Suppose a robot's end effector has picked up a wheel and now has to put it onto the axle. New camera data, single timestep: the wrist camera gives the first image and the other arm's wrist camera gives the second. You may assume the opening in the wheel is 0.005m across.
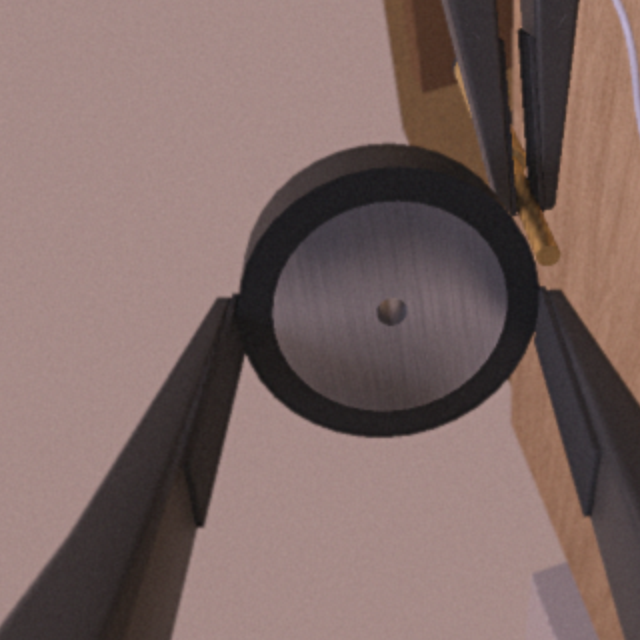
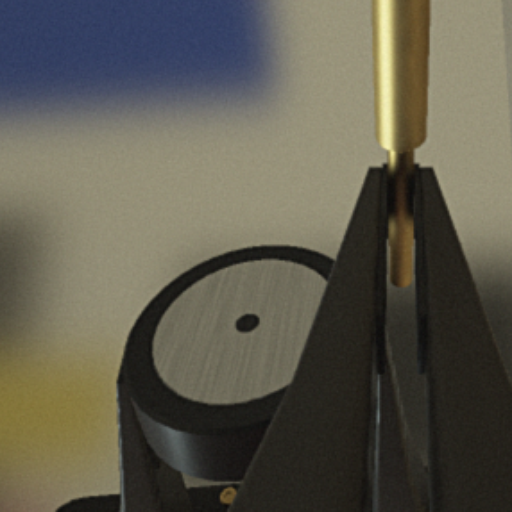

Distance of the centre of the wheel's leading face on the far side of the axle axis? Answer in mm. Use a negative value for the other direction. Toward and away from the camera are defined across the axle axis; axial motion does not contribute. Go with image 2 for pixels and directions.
0
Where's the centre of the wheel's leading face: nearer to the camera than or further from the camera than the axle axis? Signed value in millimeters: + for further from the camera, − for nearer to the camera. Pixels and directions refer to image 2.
0
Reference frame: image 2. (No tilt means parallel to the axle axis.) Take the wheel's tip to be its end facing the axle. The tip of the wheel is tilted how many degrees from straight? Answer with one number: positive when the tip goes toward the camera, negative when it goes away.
-9.8°
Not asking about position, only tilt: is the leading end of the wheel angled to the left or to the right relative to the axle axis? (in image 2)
left
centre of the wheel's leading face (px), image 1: (383, 275)
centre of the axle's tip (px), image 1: (548, 256)
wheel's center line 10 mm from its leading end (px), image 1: (389, 301)
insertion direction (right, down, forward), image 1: [-0.07, -0.52, 0.85]
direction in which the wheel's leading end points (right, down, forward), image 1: [-0.12, -0.36, 0.92]
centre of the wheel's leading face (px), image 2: (247, 322)
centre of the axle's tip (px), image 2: (401, 278)
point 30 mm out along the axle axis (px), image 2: (401, 360)
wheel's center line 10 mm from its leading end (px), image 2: (255, 357)
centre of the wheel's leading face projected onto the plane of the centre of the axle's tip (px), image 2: (242, 302)
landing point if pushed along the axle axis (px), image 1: (381, 253)
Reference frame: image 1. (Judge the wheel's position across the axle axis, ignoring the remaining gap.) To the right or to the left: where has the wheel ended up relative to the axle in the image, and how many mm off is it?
To the left, 30 mm
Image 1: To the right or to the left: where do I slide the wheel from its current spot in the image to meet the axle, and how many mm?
To the right, 30 mm
